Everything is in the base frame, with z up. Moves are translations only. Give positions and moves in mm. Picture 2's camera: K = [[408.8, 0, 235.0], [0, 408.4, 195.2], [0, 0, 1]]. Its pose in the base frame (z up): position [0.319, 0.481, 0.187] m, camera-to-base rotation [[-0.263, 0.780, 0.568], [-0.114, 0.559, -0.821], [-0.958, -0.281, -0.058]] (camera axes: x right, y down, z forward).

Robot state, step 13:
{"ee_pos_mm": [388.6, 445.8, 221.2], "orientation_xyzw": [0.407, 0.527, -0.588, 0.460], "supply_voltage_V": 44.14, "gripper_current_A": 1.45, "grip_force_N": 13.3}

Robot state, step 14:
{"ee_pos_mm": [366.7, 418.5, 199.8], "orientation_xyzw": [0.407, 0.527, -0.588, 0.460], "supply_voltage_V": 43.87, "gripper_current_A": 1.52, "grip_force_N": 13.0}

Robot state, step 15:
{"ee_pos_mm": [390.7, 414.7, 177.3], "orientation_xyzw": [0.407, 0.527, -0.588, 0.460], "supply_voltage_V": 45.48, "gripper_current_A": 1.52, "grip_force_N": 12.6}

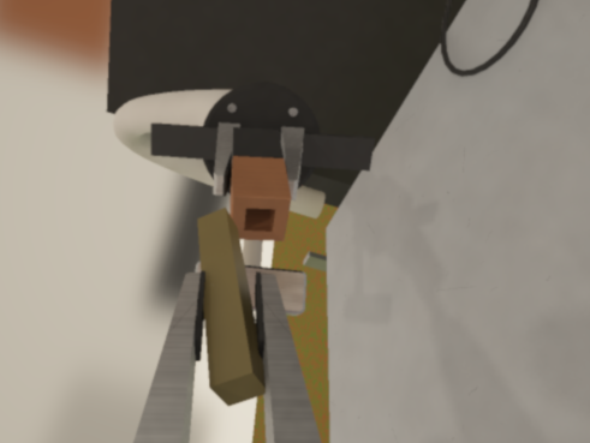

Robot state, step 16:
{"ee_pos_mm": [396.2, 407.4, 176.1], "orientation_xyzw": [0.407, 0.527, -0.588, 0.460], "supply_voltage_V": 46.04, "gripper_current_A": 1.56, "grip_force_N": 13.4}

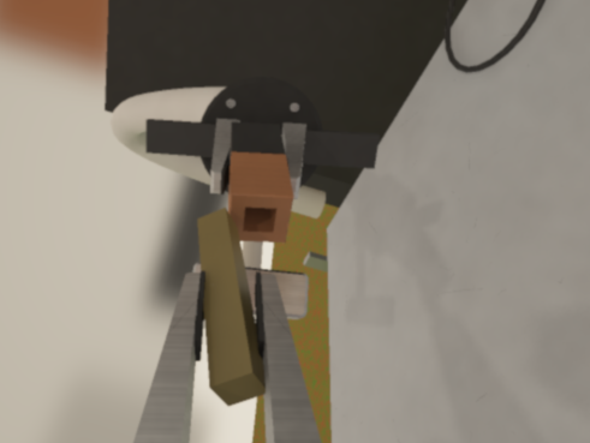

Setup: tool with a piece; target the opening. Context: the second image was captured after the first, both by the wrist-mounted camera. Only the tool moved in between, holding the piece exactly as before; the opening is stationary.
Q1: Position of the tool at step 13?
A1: [388.6, 445.8, 221.2]
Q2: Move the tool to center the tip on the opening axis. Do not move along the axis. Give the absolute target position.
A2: [392.5, 405.9, 164.1]
